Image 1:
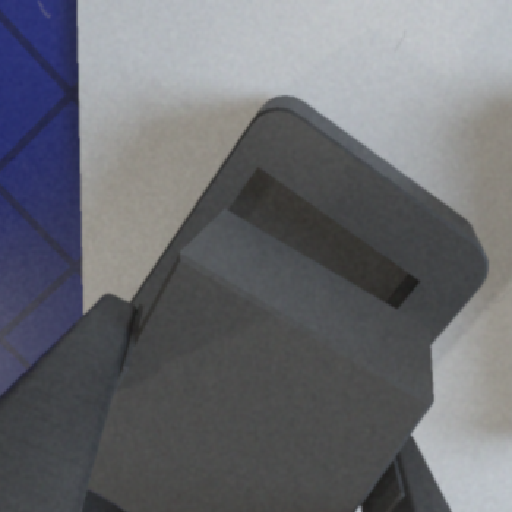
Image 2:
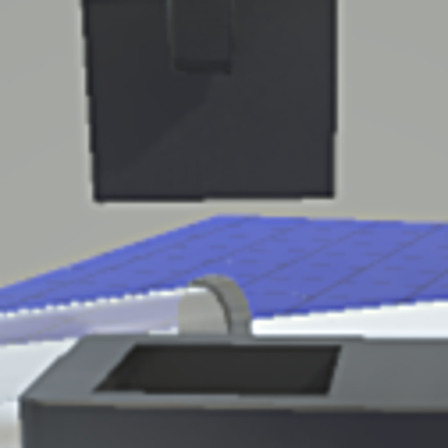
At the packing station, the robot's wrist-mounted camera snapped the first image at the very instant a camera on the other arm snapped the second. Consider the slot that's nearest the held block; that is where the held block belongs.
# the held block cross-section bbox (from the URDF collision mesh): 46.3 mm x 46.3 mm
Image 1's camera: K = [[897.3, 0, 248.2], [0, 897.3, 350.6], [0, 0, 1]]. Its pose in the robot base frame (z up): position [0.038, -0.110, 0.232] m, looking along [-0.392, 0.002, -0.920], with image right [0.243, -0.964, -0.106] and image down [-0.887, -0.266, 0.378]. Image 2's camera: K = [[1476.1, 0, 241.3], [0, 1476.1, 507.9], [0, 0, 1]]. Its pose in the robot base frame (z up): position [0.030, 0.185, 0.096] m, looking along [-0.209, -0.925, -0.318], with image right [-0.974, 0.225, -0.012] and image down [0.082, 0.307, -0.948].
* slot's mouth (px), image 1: (282, 301)
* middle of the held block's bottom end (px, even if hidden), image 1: (270, 361)
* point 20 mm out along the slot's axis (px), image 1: (276, 330)
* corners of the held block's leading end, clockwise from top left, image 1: (227, 213), (424, 328), (310, 496), (129, 392)
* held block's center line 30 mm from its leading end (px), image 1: (245, 421)
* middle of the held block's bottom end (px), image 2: (218, 179)
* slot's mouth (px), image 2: (224, 367)
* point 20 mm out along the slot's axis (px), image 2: (222, 273)
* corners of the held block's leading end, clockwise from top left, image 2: (120, 163), (325, 159), (332, 199), (97, 203)
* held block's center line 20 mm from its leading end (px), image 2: (216, 78)
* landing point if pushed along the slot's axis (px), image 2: (221, 367)
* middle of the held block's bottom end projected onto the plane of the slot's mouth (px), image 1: (283, 299)

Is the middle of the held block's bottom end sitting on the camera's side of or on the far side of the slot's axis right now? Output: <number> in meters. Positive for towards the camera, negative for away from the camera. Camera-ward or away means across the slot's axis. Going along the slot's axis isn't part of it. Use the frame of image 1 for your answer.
0.000

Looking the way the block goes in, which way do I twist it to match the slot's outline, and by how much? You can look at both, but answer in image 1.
Clockwise, 6°

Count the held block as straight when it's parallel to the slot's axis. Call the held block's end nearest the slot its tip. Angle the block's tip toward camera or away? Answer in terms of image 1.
toward

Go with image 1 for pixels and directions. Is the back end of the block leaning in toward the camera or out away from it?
toward

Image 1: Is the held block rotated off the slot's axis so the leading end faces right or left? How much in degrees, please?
right, 4°

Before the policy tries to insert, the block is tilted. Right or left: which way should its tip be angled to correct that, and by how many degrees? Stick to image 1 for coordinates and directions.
Left, 4 degrees
